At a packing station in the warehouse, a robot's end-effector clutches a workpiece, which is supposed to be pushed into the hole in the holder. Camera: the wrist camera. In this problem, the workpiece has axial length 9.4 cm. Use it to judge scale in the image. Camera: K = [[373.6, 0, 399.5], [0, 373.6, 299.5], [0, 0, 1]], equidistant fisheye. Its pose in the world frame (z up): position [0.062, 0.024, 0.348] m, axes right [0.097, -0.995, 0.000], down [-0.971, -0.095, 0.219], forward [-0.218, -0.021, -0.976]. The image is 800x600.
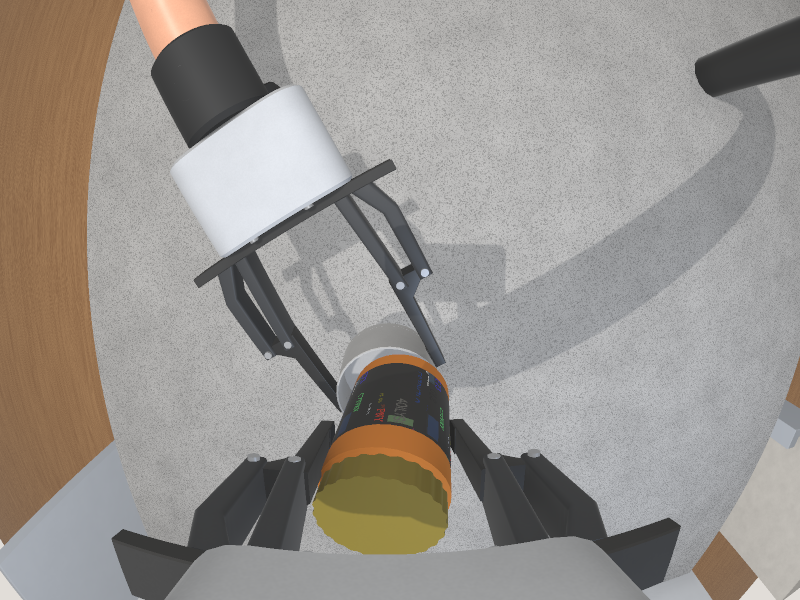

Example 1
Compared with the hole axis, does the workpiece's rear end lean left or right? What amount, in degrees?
Left, 8°
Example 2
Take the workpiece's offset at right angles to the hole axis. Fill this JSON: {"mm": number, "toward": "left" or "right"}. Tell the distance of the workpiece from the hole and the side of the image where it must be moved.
{"mm": 7.5, "toward": "left"}
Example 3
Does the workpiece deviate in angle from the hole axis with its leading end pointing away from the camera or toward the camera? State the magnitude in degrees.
Toward, 2°
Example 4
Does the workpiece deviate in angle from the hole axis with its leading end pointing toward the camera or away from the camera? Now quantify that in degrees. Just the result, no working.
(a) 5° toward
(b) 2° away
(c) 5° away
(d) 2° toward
d
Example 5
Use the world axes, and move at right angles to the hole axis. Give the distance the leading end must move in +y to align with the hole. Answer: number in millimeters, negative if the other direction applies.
7.2
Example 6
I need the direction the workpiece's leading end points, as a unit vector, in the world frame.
[0.10, -0.09, -0.99]
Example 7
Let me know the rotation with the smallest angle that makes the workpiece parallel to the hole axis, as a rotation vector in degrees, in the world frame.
[7, 3, 0]
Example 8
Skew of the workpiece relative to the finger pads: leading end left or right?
Right
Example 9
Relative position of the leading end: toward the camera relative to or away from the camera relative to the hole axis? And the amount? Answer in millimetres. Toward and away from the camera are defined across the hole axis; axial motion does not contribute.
Toward, 2.0 mm
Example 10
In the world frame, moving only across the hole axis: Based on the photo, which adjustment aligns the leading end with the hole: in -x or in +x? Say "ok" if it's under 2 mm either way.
-x
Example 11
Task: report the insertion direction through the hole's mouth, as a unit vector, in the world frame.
[0.05, 0.04, -1.00]
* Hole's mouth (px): (388, 395)
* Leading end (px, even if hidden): (401, 394)
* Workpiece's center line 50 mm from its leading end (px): (391, 450)
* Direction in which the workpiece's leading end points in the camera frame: [0.09, -0.31, 0.95]
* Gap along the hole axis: 3.6 mm
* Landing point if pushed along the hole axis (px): (401, 391)
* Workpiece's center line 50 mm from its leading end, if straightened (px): (405, 447)
